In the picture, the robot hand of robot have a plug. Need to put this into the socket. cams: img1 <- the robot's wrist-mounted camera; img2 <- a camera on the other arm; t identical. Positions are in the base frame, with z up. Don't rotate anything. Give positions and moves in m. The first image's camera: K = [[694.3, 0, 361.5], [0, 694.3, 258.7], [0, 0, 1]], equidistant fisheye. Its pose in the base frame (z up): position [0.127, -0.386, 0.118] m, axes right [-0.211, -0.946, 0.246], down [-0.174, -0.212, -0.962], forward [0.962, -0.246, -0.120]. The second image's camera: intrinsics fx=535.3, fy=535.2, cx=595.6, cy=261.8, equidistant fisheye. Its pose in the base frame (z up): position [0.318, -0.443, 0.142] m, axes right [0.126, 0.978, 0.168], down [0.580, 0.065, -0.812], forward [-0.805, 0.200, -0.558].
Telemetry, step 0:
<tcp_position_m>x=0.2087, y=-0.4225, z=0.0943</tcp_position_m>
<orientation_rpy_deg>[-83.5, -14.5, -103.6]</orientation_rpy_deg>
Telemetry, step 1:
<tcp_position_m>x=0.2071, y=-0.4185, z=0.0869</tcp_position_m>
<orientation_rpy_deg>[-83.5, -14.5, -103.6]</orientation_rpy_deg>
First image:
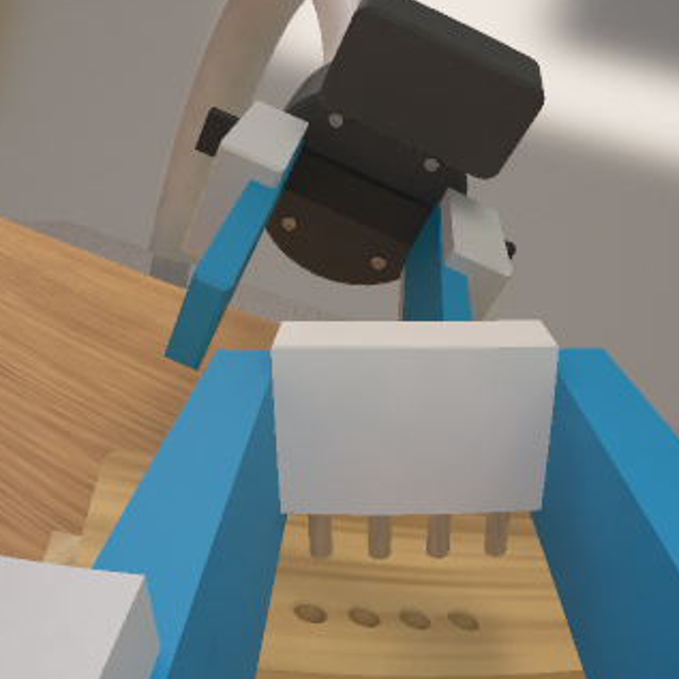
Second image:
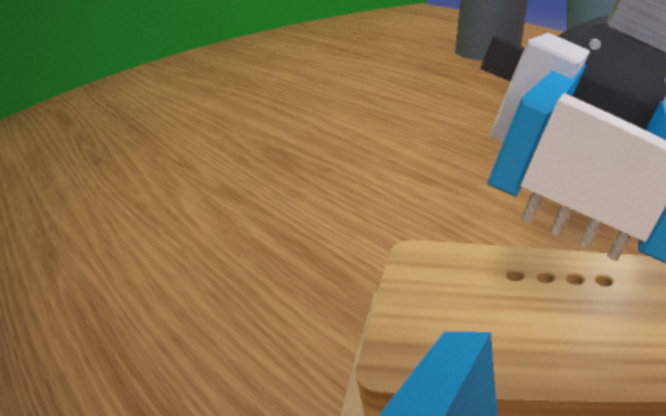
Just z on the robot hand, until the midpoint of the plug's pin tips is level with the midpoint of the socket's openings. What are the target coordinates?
x=0.2071, y=-0.4185, z=0.0748
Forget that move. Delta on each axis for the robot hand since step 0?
x=-0.0016, y=0.0040, z=-0.0074
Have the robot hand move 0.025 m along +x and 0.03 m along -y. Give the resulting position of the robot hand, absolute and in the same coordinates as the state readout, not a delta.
x=0.2321, y=-0.4485, z=0.0869
